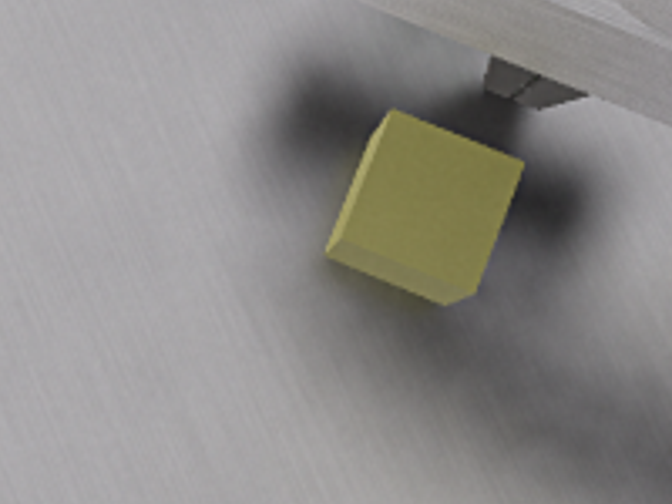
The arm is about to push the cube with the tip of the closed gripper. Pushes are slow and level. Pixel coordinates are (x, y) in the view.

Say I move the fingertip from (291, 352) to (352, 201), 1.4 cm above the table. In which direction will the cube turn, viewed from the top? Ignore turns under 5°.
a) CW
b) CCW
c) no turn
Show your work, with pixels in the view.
In the view, it goes mostly up.
The center of mass is at (419, 211).
The push's line passes left of the center of mass.
Pushing up, left of the center of mass, turns it clockwise.
Answer: a
